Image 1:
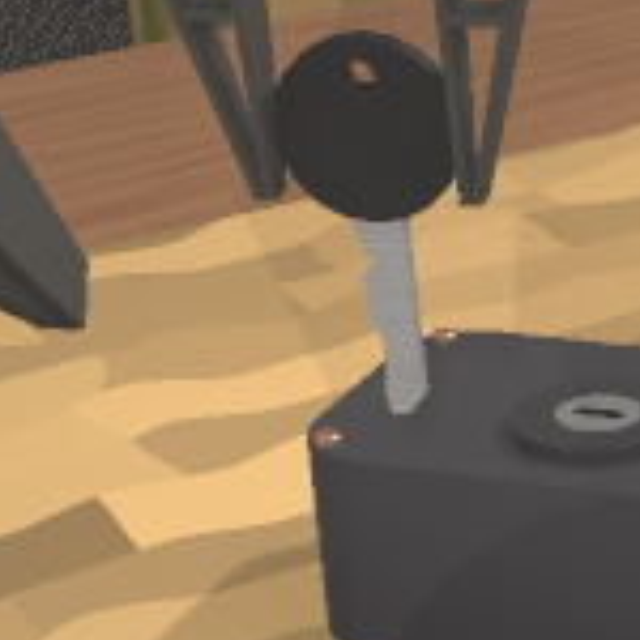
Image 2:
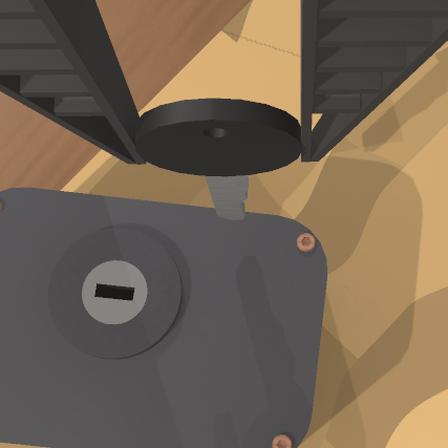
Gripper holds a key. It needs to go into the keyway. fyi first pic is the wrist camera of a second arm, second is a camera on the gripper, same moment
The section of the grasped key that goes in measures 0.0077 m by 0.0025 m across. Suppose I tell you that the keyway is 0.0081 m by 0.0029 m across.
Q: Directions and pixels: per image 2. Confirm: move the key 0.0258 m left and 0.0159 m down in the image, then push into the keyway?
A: No. Swing the key's rear end 2° down in the image, pivoting on its tip. Twist it 8° clockwise, as seen from its rear end. Then make that move, and push it straight in.
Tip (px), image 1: [403, 410]
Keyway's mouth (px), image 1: [599, 412]
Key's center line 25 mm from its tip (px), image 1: [384, 254]
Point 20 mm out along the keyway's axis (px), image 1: [593, 292]
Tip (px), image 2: [237, 214]
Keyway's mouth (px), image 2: [114, 292]
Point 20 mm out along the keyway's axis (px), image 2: [92, 276]
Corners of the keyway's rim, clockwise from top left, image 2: [96, 283], [134, 287], [132, 300], [94, 296]
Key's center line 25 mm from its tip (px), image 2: [228, 177]
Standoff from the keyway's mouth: 0.0056 m
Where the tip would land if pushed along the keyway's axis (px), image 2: [239, 220]
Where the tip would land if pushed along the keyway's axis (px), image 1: [406, 443]

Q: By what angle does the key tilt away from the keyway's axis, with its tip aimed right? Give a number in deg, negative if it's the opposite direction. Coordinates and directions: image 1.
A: 1
